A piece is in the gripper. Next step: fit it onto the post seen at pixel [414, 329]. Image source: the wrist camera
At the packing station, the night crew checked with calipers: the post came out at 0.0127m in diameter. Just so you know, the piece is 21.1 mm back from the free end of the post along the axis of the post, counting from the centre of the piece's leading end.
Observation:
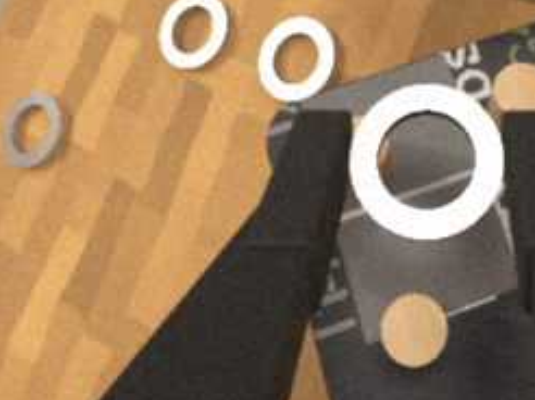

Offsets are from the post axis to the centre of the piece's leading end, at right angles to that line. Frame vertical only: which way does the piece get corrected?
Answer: Toward the bottom
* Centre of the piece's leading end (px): (427,163)
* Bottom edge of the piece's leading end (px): (426,241)
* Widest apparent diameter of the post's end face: 72 px
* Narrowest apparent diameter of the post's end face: 65 px
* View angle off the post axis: 0.9°
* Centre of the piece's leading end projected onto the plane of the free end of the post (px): (426,184)
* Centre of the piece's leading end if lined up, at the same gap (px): (412,328)
